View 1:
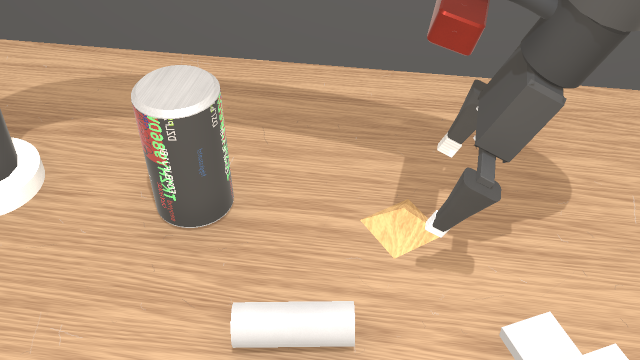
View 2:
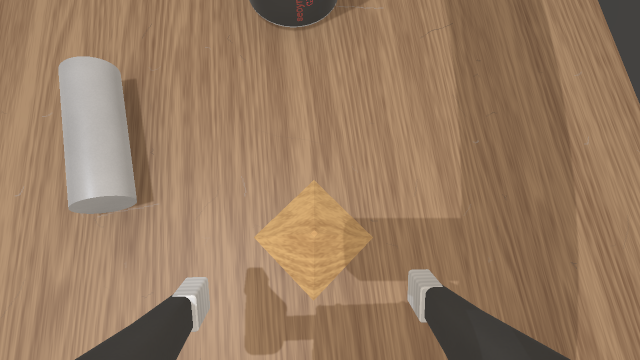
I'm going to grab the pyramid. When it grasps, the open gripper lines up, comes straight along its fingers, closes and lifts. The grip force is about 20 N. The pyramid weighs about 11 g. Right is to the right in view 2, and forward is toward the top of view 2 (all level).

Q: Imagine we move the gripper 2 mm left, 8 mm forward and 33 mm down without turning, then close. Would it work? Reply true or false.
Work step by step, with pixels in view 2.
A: Open fingertips: (226, 270) and (384, 265)
Their height above the table: 21 mm
Way in: clear.
Between the pads: nothing. They close 7 mm short of it.
Answer: false

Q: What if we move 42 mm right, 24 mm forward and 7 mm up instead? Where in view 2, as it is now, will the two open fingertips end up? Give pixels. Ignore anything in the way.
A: (314, 231) and (508, 225)

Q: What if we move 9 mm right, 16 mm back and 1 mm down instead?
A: (228, 336) and (430, 327)
